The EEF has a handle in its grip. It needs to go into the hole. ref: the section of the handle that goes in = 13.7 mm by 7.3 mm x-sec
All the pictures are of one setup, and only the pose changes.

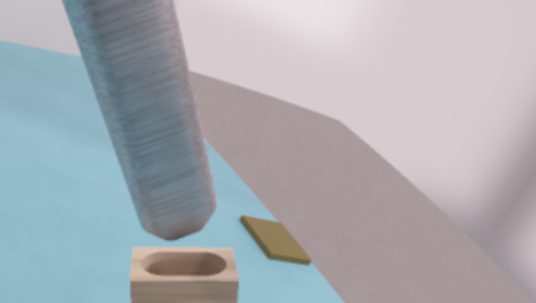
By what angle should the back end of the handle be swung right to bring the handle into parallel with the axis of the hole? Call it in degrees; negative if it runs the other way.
11

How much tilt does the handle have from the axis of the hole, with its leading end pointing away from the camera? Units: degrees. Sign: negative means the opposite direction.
21

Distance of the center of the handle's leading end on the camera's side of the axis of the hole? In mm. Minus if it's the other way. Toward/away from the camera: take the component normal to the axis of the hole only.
0.5

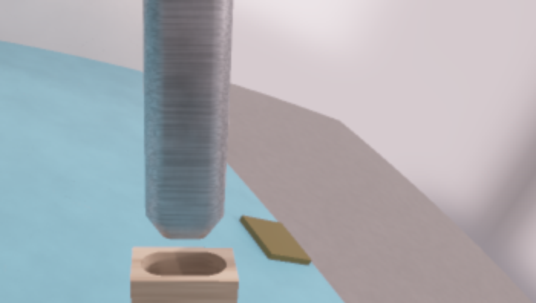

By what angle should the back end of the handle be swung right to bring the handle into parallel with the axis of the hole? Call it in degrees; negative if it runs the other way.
0

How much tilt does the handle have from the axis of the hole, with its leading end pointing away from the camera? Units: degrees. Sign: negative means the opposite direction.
0

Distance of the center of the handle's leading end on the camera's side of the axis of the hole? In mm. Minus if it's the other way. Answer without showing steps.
0.0

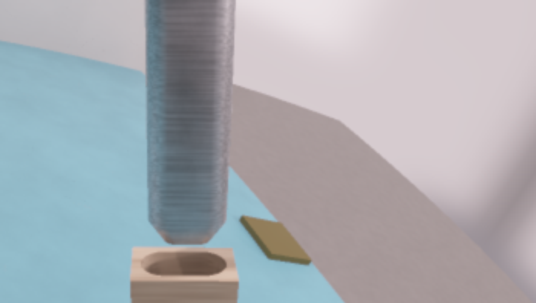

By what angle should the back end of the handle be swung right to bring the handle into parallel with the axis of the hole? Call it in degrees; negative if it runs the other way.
0

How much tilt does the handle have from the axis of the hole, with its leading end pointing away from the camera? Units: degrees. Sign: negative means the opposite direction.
0

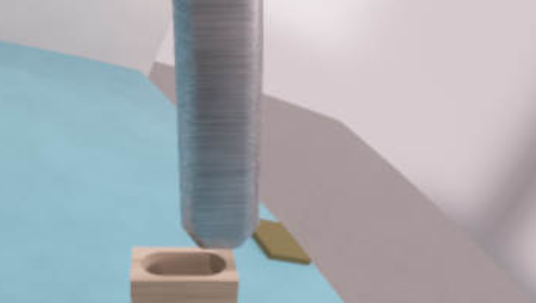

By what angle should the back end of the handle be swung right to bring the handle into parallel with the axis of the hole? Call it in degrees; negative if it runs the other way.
3

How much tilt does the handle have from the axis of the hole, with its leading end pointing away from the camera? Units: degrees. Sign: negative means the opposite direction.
1

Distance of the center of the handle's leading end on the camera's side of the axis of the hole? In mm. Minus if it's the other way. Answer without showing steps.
0.5

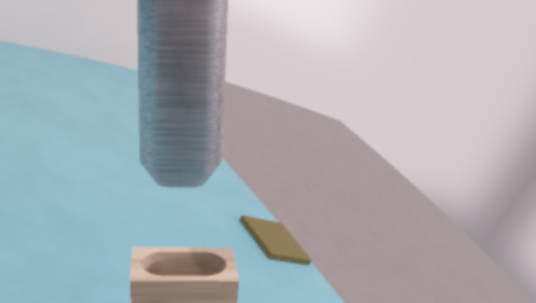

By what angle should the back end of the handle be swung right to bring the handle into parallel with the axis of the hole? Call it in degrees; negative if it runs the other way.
0

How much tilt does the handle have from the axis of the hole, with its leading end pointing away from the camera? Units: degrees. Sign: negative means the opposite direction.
0

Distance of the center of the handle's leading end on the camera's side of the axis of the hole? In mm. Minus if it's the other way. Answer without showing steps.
0.1
